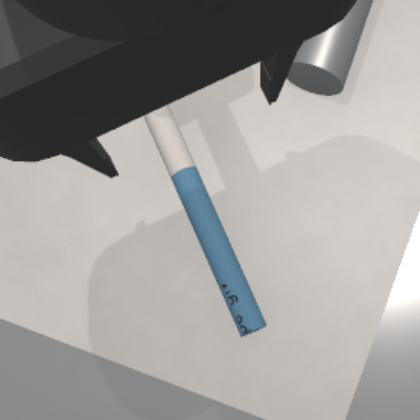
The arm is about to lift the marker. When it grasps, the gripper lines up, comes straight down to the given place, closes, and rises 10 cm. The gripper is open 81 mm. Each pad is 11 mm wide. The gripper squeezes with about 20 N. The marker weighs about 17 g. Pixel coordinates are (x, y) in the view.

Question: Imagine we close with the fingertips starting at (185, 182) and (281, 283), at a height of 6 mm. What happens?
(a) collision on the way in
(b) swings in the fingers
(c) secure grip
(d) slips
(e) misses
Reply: a
